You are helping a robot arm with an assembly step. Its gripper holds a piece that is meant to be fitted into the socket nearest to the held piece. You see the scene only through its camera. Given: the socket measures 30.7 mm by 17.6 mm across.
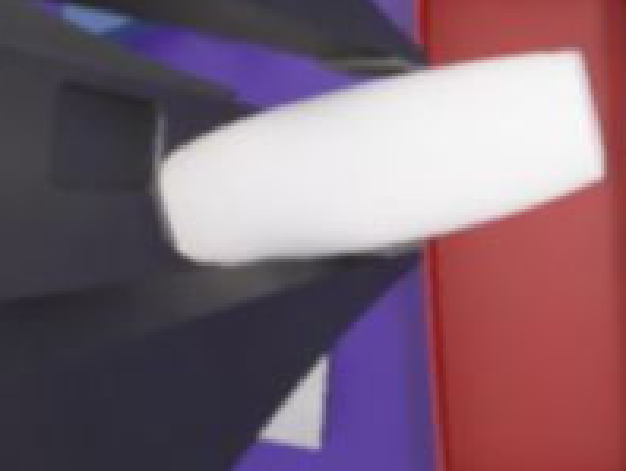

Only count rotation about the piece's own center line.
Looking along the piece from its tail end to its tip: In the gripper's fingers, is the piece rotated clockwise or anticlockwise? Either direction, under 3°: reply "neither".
anticlockwise

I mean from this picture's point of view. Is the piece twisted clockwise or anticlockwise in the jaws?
anticlockwise

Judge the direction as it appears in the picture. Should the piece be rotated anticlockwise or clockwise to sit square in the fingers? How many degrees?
clockwise, 9°
